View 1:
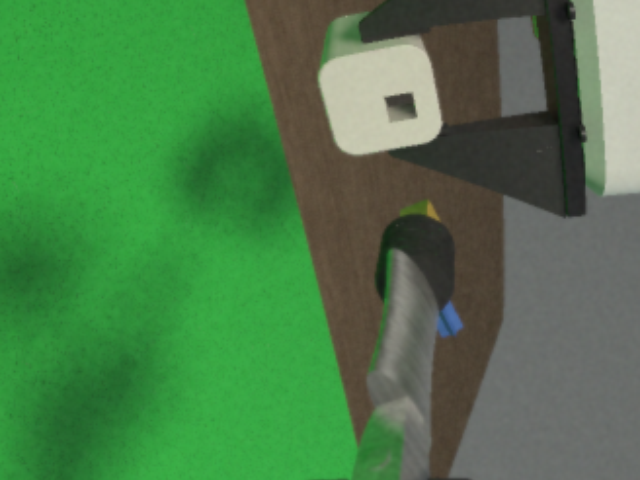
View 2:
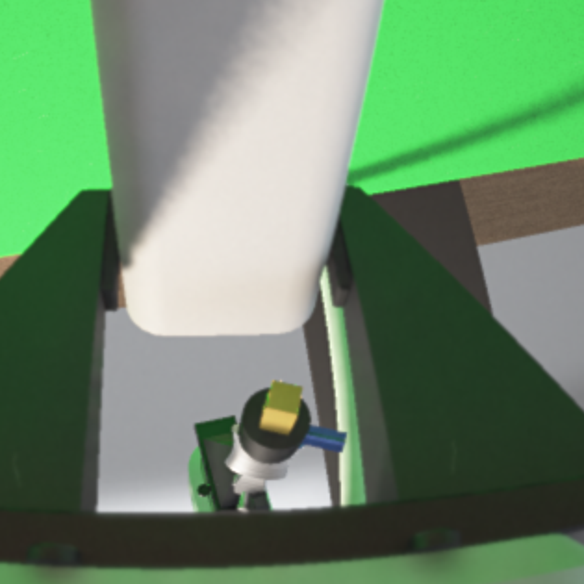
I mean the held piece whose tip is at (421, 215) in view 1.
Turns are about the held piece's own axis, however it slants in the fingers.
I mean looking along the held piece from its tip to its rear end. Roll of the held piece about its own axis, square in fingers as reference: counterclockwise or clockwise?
clockwise
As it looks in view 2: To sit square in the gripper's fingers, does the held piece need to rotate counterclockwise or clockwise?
counterclockwise
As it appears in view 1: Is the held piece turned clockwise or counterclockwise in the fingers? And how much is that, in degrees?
28° counterclockwise
